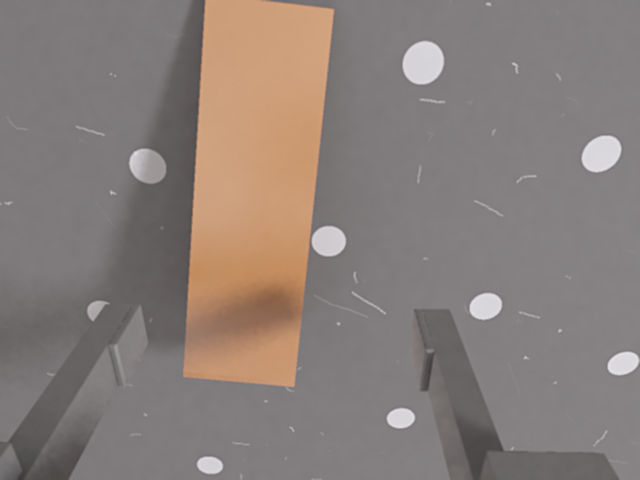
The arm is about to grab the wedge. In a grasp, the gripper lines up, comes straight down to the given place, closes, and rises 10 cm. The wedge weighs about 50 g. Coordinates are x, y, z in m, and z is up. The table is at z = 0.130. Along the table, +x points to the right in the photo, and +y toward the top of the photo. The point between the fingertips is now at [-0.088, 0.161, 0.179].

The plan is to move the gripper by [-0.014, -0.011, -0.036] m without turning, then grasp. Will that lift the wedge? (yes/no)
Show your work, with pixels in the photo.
Open fingertips: [145, 280] and [344, 283]
Their height above the table: 0.013 m
Way in: clear.
The fingers overlap it by 0.015 m from their tips.
Width at the pads: 0.032 m
Once gripped, the pads press on it about 5° from head-on.
Weight: about 50 g
Center of mass: [254, 239], 0.013 m horizontally from the middle of where it's gripped
The pads can hold that.
Answer: yes
